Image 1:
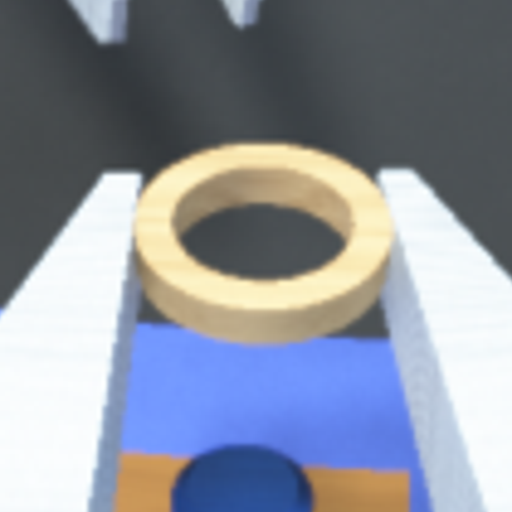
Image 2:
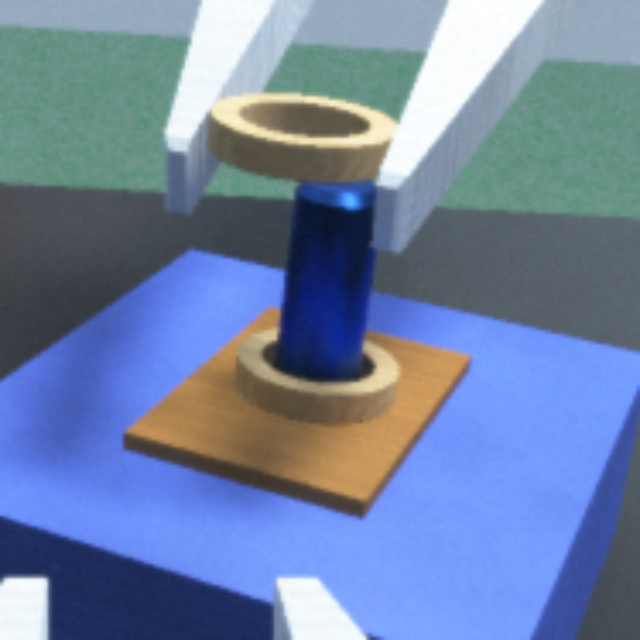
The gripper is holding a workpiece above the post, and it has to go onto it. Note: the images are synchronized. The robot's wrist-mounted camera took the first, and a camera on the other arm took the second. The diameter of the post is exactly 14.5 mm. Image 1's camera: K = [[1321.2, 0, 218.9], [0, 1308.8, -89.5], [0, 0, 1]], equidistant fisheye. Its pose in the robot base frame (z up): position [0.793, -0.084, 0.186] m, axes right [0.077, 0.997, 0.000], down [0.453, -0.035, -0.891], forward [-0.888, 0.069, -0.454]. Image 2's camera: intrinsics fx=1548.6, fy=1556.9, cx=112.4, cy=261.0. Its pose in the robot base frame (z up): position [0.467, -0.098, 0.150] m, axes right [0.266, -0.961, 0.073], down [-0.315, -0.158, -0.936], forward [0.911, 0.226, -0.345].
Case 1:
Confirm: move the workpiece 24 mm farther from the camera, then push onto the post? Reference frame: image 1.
No. That move goes the wrong way. Shift the workpiece 24 mm closer to the camera. Then guide it straight on.
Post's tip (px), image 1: (242, 486)
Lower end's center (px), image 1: (262, 258)
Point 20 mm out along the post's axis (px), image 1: (244, 353)
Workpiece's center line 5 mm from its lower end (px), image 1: (263, 224)
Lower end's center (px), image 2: (300, 155)
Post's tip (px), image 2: (340, 183)
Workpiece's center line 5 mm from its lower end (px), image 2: (304, 122)
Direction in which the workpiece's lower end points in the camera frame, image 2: [-0.07, 0.93, 0.35]
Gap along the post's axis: 10 mm
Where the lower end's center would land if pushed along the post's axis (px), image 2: (292, 221)
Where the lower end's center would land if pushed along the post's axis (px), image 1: (260, 324)

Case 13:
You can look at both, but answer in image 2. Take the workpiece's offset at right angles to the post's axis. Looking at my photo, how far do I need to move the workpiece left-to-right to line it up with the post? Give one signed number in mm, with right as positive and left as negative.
+7 mm

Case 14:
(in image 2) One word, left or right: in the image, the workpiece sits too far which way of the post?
left
